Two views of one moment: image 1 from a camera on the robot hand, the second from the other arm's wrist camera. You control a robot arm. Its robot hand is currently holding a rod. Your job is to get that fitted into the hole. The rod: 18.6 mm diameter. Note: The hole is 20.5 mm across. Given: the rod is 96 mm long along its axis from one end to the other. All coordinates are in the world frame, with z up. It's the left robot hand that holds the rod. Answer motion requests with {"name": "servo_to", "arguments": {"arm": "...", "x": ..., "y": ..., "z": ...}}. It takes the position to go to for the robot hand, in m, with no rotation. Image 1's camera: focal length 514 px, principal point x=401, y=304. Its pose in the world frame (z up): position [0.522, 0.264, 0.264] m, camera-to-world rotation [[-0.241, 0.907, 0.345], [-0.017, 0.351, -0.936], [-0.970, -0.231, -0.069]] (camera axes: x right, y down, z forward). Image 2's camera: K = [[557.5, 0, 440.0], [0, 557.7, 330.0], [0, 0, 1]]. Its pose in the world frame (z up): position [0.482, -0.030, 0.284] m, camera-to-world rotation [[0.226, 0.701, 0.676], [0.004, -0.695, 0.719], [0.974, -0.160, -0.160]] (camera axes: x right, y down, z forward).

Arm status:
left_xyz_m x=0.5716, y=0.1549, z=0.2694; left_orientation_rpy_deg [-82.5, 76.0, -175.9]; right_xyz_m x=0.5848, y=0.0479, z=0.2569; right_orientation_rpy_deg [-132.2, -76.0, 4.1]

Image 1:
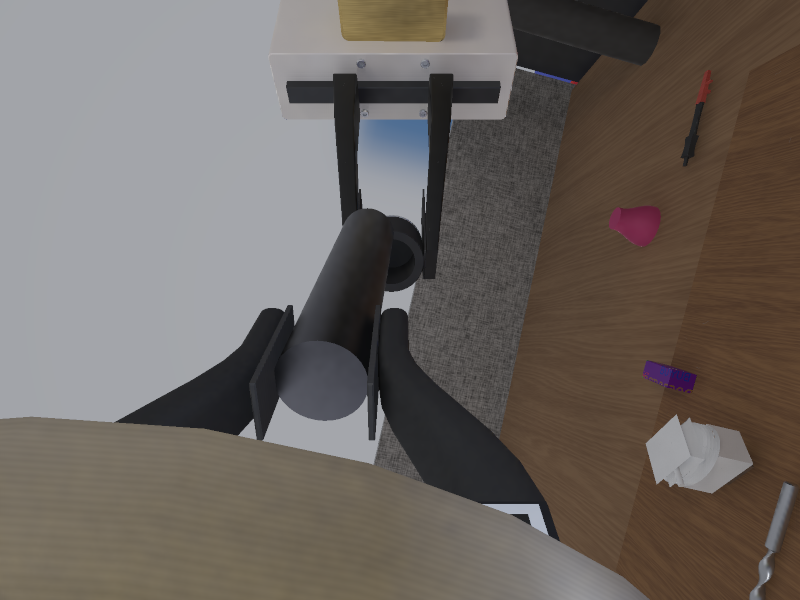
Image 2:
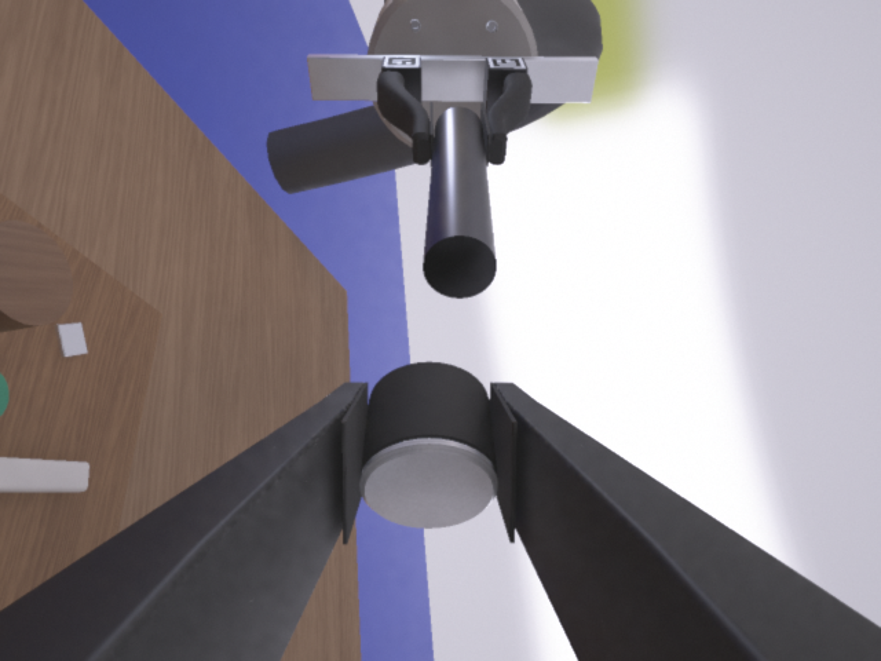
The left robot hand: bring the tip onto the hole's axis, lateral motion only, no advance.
{"name": "servo_to", "arguments": {"arm": "left", "x": 0.5901, "y": 0.1530, "z": 0.2570}}
